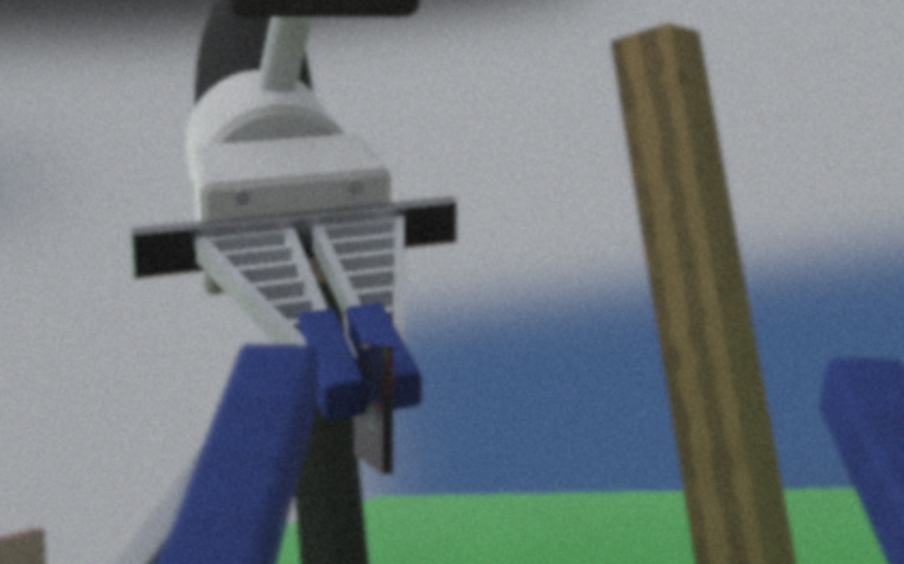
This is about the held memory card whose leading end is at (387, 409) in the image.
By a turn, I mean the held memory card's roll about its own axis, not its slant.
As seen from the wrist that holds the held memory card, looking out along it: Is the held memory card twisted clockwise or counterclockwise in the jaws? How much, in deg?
counterclockwise, 6°

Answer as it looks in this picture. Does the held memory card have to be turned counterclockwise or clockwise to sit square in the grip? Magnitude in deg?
counterclockwise, 6°
